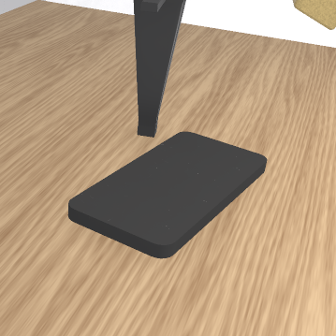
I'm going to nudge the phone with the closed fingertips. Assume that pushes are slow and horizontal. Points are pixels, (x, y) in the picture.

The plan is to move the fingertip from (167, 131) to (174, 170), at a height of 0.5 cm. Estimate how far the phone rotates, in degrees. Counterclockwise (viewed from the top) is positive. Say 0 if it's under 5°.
-18
